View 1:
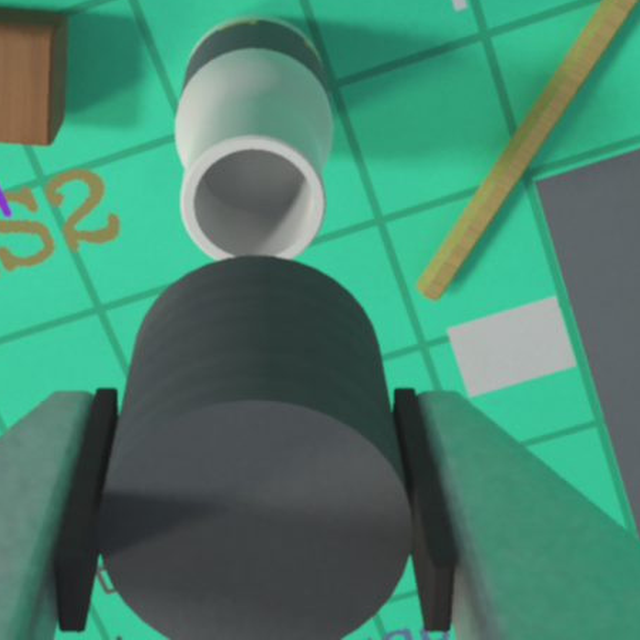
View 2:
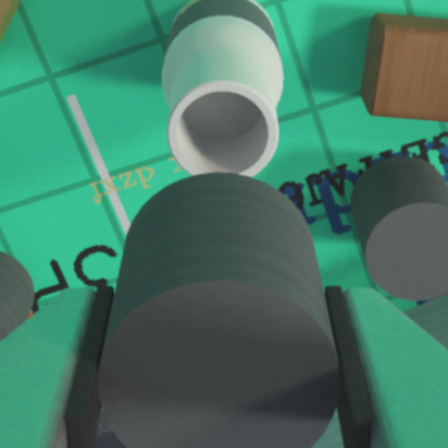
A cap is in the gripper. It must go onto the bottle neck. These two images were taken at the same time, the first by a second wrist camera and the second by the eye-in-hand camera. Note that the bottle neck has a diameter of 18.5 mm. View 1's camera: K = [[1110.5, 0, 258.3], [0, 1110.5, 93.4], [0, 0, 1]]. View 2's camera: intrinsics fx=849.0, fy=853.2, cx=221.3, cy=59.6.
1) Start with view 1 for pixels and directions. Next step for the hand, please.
It's lined up and straight, so push it straight on.
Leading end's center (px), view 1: (256, 366)
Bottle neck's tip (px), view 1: (253, 204)
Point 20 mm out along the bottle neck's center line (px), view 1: (252, 279)
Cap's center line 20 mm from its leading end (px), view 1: (255, 507)
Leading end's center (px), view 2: (219, 258)
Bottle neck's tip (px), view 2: (222, 134)
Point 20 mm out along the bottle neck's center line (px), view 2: (222, 190)
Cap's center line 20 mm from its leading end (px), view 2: (219, 365)
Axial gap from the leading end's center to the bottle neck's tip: 37.8 mm
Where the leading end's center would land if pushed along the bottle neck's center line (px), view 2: (219, 135)
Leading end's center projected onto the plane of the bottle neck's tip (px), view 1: (257, 203)
